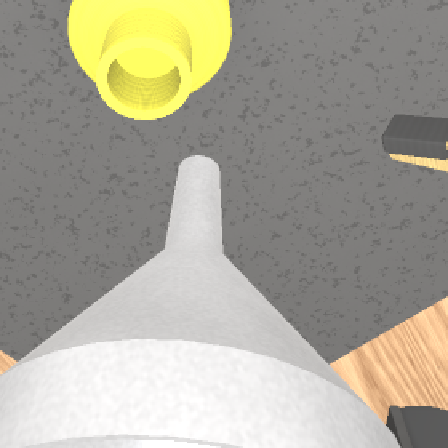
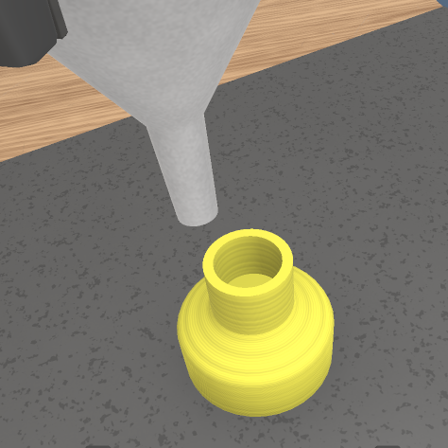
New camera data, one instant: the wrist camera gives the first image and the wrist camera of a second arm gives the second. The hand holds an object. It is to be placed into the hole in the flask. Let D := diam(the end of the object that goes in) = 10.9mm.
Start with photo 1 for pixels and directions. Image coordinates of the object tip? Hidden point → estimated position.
(199, 171)
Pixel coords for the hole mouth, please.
(143, 79)
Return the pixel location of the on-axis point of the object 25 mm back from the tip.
(192, 270)
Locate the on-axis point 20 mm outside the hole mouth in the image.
(138, 127)
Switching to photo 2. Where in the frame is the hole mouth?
(247, 260)
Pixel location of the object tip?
(197, 213)
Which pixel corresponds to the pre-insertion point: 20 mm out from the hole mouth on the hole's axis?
(240, 204)
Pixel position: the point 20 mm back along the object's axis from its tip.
(177, 129)
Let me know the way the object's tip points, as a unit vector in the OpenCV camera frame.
[0.13, 0.73, 0.67]
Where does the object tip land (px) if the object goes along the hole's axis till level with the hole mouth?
(214, 297)
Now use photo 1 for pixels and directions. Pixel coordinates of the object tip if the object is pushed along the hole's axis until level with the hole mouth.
(197, 96)
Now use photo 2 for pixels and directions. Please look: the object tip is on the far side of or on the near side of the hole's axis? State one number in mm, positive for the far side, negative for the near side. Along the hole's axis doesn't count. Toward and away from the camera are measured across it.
-10.4
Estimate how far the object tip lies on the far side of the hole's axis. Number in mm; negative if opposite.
-10.4
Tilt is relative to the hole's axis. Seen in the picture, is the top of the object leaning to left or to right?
left
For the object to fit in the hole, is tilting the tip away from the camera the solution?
Yes
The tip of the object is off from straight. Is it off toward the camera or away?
toward
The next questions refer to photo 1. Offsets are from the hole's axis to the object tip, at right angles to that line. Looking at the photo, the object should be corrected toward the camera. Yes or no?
Yes
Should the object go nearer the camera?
Yes
